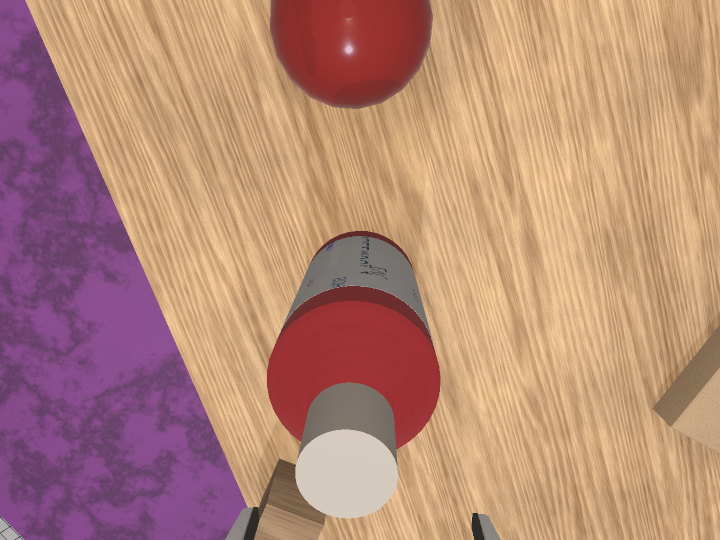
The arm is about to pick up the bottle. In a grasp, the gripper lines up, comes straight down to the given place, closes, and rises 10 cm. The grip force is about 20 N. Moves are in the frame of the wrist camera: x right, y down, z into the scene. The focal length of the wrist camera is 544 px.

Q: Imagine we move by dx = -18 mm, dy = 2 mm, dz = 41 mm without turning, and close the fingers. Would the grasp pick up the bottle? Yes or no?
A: No
